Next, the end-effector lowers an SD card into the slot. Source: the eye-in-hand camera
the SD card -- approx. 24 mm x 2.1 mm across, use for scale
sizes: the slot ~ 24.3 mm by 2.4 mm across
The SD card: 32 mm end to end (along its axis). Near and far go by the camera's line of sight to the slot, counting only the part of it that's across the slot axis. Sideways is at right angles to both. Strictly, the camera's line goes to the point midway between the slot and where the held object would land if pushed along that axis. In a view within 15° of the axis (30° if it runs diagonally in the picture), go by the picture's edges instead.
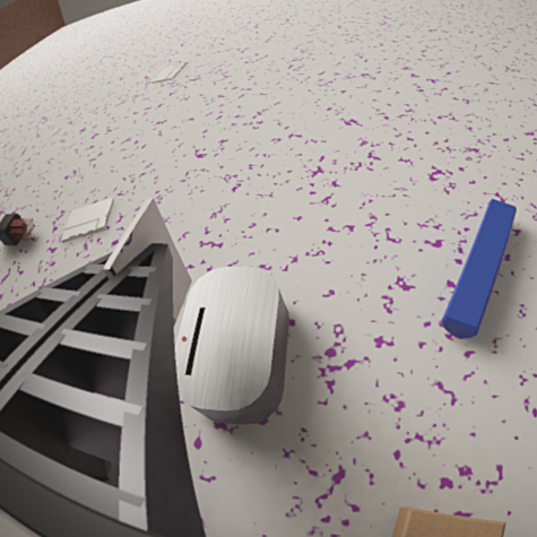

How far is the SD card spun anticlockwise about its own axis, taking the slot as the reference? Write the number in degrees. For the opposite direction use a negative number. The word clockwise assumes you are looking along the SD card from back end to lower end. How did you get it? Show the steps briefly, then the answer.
Across its lower end, its midline runs from (163, 348) to (189, 280)
Matched to the slot, that would run from (165, 348) to (187, 280)
So it's rolled about 3° clockwise
=> -3

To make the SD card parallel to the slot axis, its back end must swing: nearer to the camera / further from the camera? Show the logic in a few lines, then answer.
If it were straight, the SD card would be seen about 41° from end-on
It's seen about 43° from end-on
Its back end leans 43 - 41 = 2° further from the camera, so its lower end points nearer to the camera
=> nearer

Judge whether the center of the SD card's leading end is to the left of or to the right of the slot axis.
right
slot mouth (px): (195, 339)
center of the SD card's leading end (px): (176, 312)
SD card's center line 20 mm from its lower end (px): (148, 265)
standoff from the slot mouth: 14.3 mm
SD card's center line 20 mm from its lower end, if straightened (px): (144, 271)
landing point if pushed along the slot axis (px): (196, 335)
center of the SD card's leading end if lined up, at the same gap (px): (175, 317)
